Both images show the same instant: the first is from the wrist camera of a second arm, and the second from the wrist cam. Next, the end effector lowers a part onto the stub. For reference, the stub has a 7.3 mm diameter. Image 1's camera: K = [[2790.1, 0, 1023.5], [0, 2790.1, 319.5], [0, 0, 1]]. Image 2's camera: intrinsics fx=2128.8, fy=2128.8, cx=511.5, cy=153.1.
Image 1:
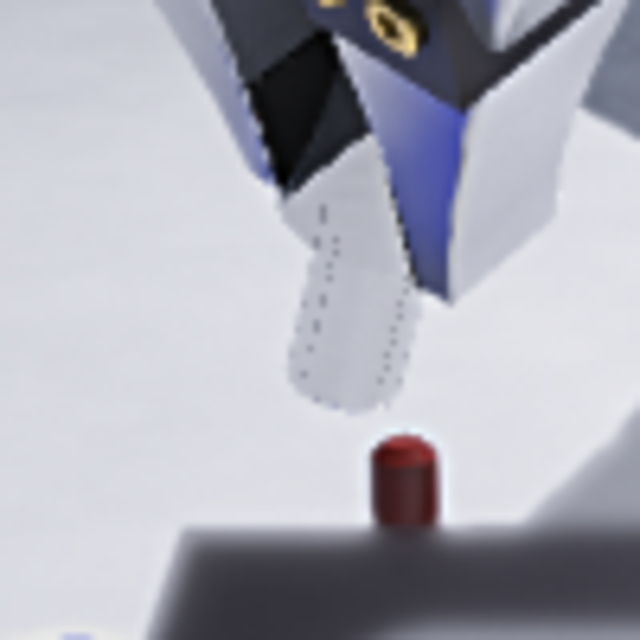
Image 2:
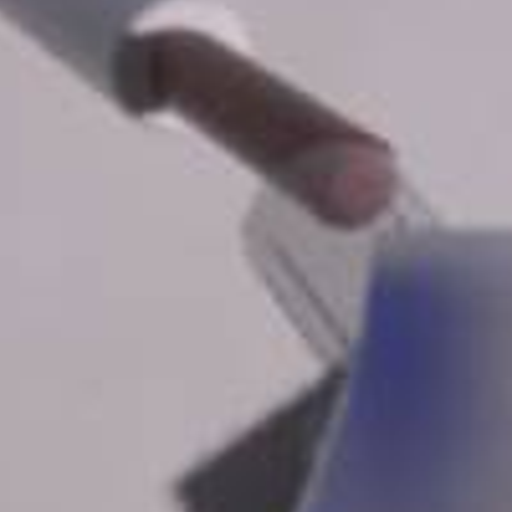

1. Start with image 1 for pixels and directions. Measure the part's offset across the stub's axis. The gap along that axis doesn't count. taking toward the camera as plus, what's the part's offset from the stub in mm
+2 mm
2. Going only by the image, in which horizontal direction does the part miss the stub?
Leftward
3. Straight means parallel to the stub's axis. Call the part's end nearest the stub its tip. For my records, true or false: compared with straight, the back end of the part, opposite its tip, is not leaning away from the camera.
True
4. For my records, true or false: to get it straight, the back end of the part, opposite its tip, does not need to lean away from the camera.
False
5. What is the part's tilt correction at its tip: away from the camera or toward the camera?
The tip needs 13.6° toward the camera.
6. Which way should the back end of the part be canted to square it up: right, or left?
It should be canted left.
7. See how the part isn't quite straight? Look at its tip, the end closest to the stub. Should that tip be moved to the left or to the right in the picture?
Right
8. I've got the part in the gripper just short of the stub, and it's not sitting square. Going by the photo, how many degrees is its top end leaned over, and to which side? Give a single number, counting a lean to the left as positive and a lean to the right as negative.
-13.6°
